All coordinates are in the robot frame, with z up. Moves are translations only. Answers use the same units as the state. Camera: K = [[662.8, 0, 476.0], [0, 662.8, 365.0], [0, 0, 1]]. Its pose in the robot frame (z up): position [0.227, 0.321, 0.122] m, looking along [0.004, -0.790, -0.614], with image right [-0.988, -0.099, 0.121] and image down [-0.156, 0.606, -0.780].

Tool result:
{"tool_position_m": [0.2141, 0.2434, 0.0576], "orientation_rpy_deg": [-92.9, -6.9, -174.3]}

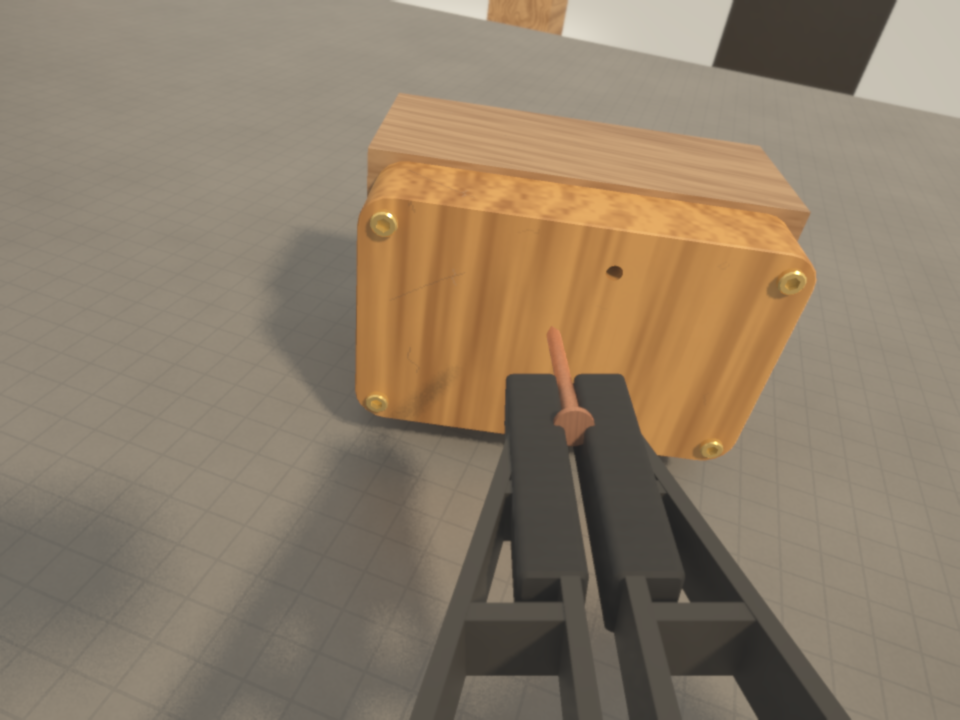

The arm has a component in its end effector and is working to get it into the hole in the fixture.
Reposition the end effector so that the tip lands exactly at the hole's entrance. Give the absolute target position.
[0.2021, 0.2246, 0.0601]
